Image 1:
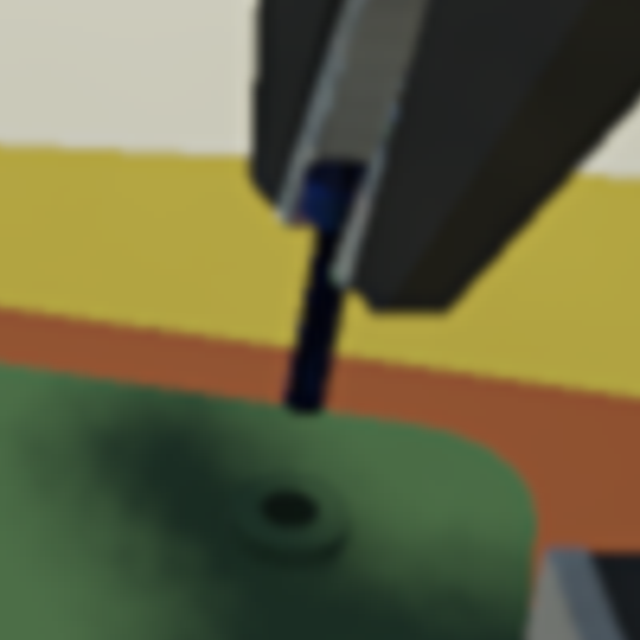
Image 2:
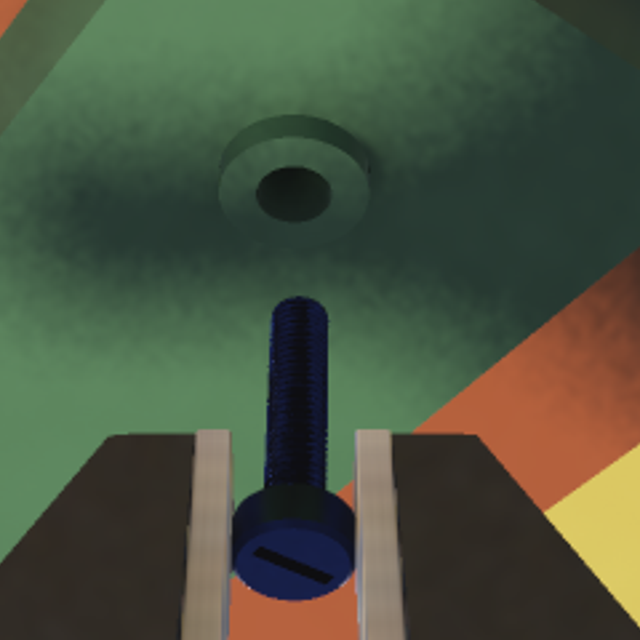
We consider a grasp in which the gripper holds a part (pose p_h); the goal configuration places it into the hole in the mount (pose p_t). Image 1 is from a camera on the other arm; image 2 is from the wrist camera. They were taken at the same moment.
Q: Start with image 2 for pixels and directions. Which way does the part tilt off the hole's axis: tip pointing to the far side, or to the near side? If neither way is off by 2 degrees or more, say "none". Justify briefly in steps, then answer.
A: Tip at (299, 316)
20 mm back along its center line: (293, 540)
If it were straight, that would be at (298, 556)
The difference has a component of 14.8 px to the near side
At about 9.56 px/mm, that's 14.8 / 9.56 = 1.5 mm
Its tail end leans asin(1.5 / 20) = 4° that way, so its tip points to the far side
Answer: far side
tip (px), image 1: (303, 405)
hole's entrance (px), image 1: (290, 508)
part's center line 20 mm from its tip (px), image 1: (344, 197)
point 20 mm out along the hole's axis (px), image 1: (313, 323)
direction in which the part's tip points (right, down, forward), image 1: [-0.09, 0.80, 0.60]
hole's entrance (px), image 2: (294, 194)
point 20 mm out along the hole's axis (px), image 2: (292, 404)
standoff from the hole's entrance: 11.9 mm
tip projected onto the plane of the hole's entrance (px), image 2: (300, 197)
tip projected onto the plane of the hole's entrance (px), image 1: (290, 512)

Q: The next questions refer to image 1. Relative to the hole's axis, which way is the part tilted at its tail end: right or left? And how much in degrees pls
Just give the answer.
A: right, 3 degrees

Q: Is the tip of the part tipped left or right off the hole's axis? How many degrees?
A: left, 3 degrees
